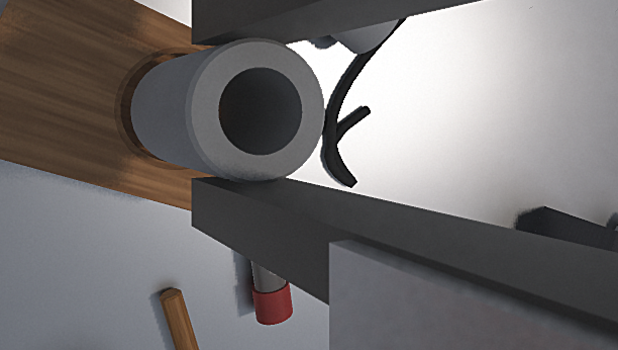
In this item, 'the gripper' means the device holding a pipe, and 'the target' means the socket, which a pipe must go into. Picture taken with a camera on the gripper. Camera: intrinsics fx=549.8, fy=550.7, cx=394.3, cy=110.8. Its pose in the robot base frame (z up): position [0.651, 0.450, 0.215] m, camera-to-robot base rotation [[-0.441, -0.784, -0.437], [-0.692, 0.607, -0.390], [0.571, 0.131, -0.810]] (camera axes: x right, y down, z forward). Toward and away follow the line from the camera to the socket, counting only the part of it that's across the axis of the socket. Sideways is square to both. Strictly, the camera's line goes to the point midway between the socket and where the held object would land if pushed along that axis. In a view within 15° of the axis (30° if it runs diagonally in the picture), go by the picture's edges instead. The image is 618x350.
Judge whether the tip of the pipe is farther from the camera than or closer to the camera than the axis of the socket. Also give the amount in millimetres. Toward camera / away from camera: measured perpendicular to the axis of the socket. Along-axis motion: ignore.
0 mm
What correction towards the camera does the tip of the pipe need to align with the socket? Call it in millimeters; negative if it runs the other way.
0
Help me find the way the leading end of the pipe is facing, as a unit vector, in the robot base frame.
[-0.09, 0.09, -0.99]
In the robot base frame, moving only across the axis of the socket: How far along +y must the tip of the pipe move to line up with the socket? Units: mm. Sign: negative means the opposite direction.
0
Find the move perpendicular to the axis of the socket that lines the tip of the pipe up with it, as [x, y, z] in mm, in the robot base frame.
[-0.5, 0.1, 0.0]
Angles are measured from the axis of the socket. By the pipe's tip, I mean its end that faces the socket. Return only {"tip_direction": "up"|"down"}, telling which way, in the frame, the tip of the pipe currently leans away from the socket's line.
{"tip_direction": "down"}
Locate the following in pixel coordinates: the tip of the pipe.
[189, 111]
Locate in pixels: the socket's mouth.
[182, 109]
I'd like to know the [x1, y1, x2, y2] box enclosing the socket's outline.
[121, 53, 237, 163]
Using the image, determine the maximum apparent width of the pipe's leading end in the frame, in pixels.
111 px
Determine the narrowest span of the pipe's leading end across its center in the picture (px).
107 px
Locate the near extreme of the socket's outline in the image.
[129, 82]
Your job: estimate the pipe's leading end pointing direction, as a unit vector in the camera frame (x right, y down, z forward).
[-0.59, 0.00, 0.81]
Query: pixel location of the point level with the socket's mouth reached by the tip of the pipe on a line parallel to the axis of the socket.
[182, 107]
